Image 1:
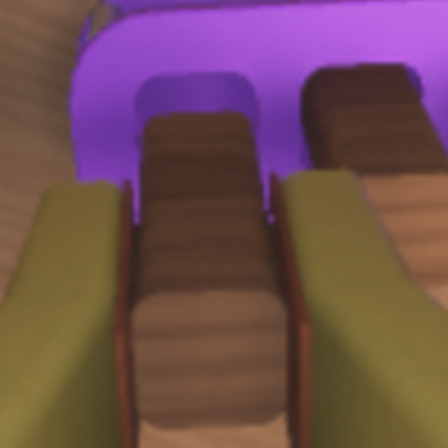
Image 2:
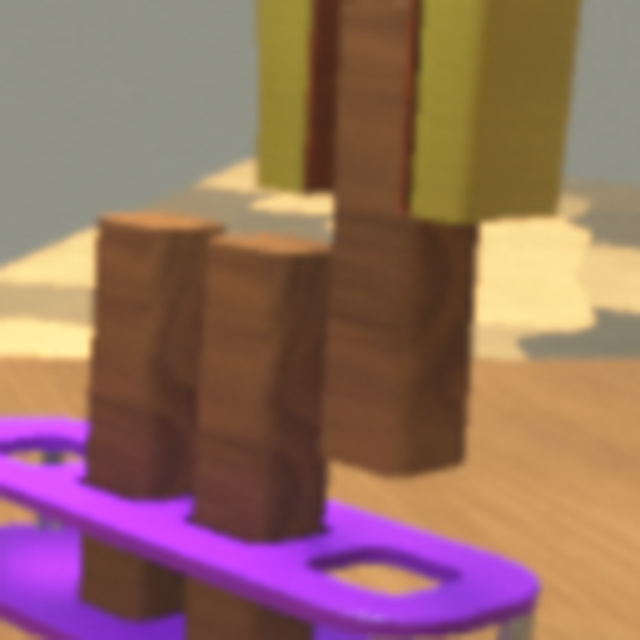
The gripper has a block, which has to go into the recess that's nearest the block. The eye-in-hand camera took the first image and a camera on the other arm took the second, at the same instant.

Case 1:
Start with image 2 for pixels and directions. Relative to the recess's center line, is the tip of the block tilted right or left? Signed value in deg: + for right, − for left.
1
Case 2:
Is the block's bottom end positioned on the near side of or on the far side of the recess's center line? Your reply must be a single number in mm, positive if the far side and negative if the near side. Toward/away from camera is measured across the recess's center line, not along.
-0.4
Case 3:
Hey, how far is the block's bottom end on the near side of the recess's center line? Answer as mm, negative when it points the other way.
0.4
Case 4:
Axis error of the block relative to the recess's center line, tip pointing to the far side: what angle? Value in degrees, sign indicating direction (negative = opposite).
2
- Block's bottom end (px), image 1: [199, 165]
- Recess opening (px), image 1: [197, 131]
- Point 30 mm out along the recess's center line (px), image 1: [202, 211]
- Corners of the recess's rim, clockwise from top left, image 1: [132, 75], [256, 69], [258, 184], [140, 190]
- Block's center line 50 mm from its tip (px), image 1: [208, 322]
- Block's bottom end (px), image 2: [392, 459]
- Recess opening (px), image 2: [384, 569]
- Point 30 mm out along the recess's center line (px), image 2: [404, 347]
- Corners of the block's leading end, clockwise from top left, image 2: [310, 455], [388, 437], [474, 463], [396, 482]
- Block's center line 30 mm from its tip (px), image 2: [406, 231]
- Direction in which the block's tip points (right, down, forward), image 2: [-0.02, 0.97, 0.25]
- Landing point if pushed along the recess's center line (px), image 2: [382, 569]
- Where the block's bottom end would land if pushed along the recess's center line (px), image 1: [196, 128]
